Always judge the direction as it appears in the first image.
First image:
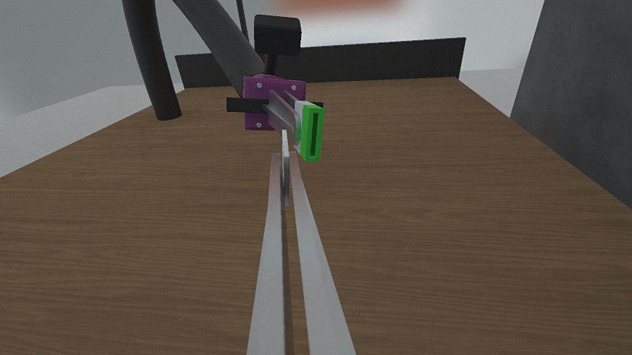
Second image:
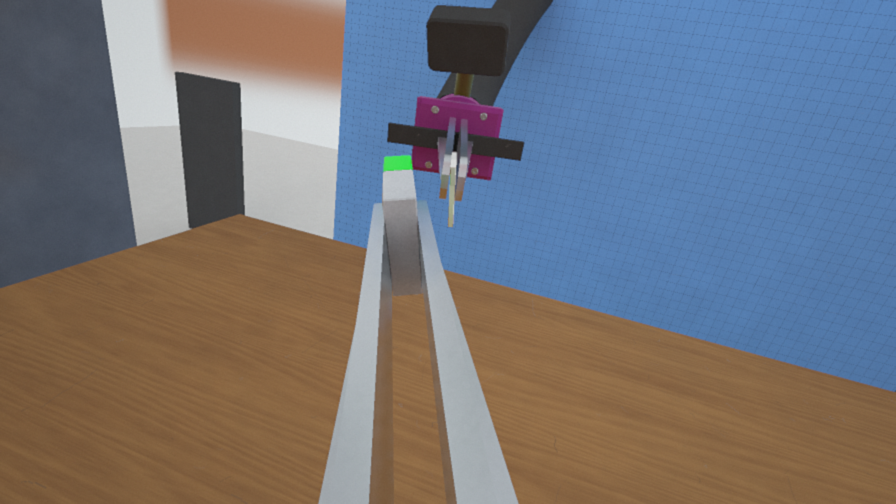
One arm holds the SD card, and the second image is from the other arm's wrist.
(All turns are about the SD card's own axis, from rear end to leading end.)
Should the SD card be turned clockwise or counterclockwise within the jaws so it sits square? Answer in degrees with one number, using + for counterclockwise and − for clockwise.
+5
